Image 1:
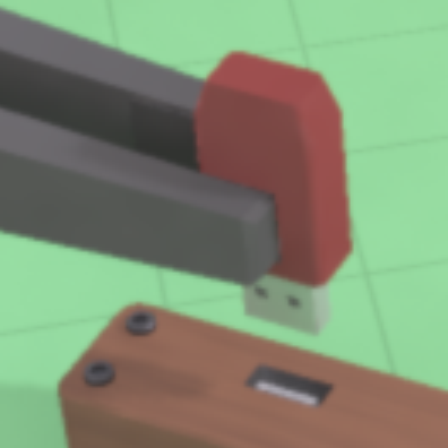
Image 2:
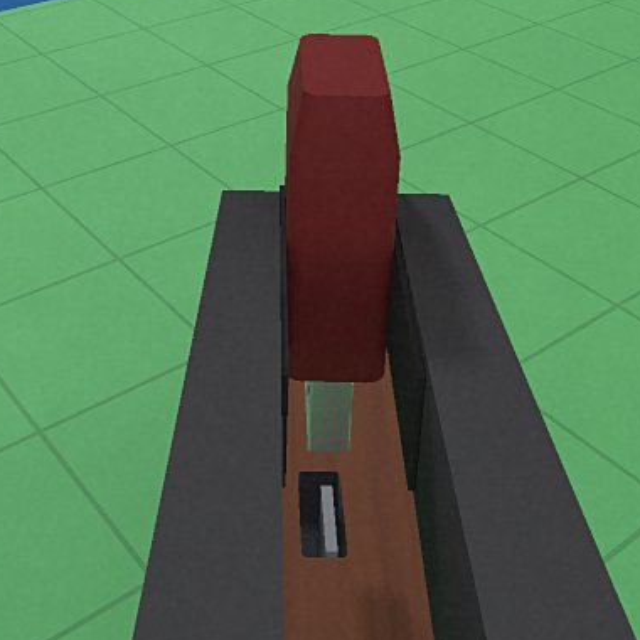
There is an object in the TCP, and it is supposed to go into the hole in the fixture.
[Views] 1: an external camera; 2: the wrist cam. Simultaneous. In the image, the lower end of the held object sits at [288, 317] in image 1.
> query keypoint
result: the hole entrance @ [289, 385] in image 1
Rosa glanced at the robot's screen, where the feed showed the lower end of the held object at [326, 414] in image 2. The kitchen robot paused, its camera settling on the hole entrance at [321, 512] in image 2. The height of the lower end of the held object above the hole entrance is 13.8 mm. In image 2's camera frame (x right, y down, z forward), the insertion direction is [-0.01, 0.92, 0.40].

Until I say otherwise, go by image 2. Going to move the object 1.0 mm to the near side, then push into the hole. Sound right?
Yes. It's already straight, so go ahead.
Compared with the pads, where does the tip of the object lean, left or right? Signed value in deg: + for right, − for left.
0
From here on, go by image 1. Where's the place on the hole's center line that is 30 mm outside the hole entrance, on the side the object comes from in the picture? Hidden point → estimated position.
[273, 229]
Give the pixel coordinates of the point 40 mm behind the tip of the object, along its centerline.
[266, 96]
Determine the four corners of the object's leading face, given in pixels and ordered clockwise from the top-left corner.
[259, 297], [332, 318], [317, 338], [243, 315]
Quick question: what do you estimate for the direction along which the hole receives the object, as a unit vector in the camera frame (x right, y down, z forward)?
[-0.02, 0.80, 0.61]
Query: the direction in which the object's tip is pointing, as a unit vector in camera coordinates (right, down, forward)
[-0.02, 0.80, 0.61]
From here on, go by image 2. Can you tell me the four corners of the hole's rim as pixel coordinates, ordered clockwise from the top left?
[297, 471], [339, 471], [348, 557], [301, 557]
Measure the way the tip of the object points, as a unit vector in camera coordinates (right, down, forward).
[-0.01, 0.92, 0.40]
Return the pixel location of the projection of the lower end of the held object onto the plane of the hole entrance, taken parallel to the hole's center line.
[321, 505]
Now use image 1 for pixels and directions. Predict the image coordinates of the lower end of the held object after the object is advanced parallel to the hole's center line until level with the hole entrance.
[294, 387]
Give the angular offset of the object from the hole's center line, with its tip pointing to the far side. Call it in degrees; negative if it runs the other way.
0
